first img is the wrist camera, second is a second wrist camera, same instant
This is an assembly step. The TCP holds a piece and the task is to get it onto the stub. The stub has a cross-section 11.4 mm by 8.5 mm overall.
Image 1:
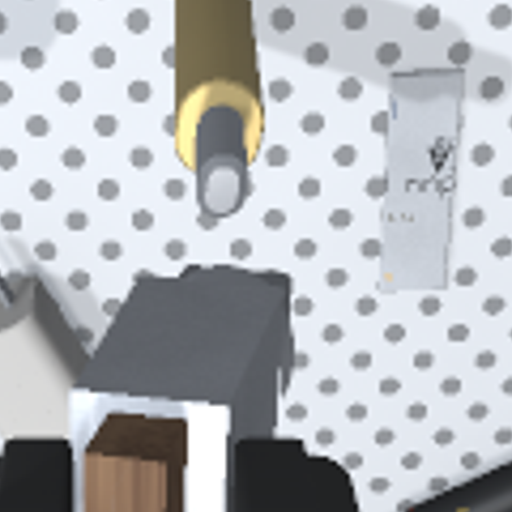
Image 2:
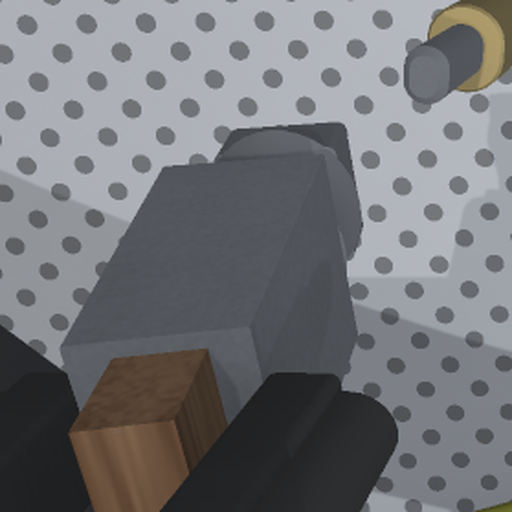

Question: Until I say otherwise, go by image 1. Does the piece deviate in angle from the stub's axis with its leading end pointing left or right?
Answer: Right
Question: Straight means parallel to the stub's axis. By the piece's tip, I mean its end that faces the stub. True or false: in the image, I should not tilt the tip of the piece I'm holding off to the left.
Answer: False
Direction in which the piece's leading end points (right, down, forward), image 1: [0.23, -0.45, 0.86]
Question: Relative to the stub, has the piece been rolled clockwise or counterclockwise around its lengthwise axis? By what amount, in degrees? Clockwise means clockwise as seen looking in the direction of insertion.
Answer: Counterclockwise, 8.1°
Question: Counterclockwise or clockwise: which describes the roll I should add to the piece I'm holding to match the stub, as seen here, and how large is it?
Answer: Clockwise, 8.1°.
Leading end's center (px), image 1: [234, 330]
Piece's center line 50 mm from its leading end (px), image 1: [154, 491]
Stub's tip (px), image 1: [222, 190]
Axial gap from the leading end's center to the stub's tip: 51 mm
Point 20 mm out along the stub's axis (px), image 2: [383, 104]
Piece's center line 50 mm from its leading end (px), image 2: [195, 415]
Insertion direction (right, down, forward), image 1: [0.02, -0.61, 0.79]
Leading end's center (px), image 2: [299, 181]
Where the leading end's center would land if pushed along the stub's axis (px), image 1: [225, 174]
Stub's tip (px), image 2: [423, 77]
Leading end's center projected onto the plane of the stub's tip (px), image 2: [422, 92]
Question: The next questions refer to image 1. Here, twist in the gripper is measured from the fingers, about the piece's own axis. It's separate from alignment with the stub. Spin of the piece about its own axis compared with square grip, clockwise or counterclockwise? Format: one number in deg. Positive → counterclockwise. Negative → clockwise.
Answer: -1.1
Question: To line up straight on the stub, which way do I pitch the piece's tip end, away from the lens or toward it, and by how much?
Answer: Toward the lens, 10.8°
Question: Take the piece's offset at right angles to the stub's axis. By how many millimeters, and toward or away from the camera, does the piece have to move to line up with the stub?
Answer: 3 mm away from the camera.
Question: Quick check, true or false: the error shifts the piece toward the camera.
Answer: True
